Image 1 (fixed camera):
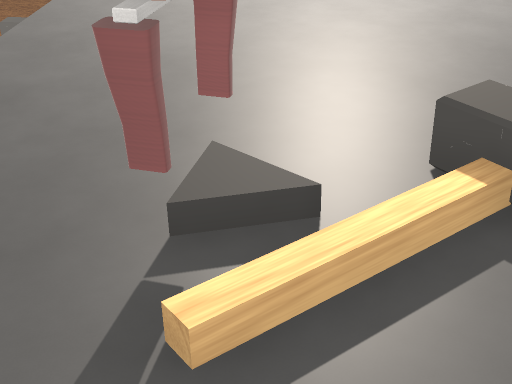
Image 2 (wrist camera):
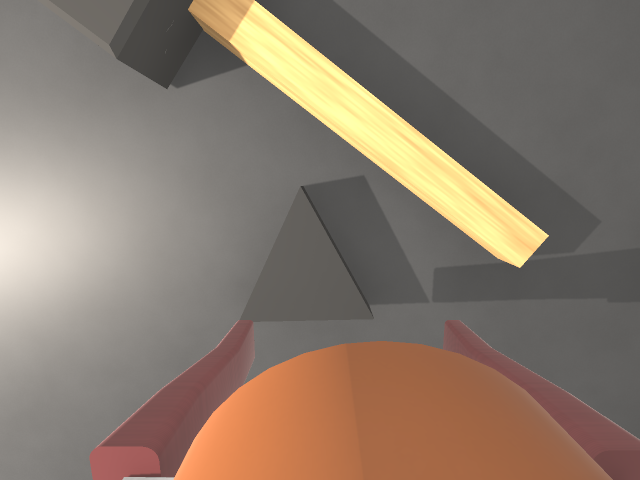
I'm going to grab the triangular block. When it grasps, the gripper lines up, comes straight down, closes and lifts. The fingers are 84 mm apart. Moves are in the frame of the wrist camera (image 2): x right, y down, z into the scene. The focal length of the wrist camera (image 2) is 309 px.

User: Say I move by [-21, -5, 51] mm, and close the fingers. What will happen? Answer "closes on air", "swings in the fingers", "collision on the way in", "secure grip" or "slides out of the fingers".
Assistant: secure grip
